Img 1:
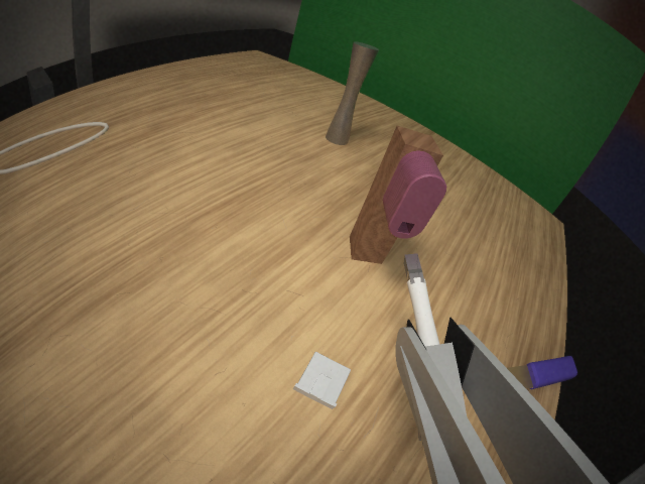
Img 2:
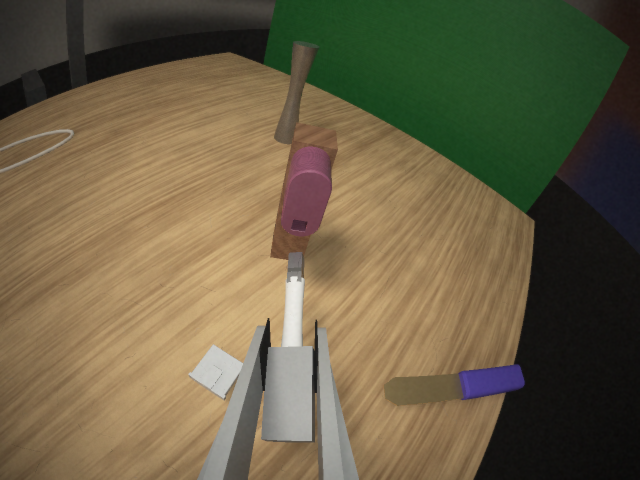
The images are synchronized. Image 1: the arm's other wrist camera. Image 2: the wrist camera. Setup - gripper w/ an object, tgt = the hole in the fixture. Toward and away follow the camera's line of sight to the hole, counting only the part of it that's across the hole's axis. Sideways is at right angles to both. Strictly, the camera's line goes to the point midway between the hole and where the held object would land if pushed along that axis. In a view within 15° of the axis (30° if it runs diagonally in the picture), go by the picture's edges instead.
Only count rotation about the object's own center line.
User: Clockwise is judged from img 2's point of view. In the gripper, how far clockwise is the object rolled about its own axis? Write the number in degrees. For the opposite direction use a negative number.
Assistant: -9
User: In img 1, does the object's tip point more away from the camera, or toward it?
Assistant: away
